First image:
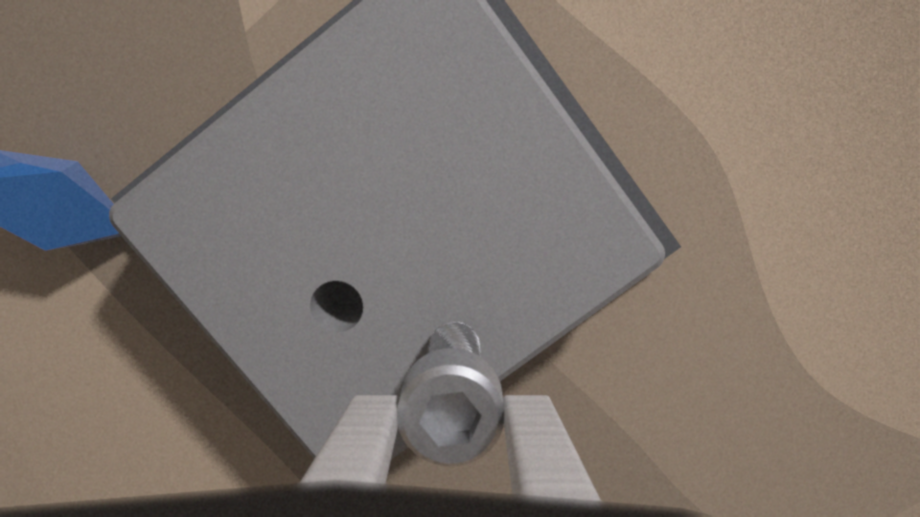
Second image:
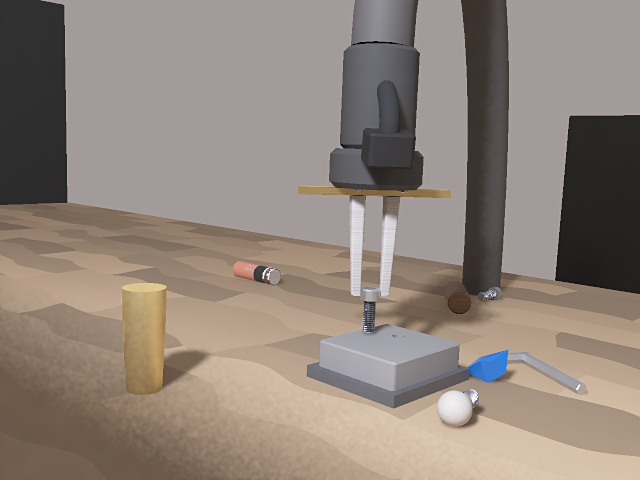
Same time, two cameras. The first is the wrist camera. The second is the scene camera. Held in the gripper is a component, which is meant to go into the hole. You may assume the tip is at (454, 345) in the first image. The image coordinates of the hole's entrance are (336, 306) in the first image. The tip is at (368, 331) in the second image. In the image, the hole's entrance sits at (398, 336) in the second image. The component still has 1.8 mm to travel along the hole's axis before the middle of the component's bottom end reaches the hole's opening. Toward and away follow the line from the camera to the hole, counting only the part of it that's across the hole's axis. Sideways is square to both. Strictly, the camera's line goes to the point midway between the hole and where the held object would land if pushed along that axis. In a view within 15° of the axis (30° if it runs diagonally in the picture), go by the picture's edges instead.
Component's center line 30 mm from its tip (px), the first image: (451, 407)
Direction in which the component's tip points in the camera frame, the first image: [0.00, -0.18, 0.98]
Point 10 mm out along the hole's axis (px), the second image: (399, 323)
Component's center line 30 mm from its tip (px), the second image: (370, 293)
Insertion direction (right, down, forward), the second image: [-0.04, 0.99, 0.14]
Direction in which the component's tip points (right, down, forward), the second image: [-0.04, 0.99, 0.14]
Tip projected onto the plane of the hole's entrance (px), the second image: (368, 333)
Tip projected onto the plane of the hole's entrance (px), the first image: (454, 342)
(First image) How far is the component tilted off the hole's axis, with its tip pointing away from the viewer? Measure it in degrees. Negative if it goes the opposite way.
0
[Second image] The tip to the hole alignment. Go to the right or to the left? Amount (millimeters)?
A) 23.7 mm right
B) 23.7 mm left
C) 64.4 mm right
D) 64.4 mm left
A
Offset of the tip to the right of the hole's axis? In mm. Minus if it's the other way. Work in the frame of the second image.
-23.7
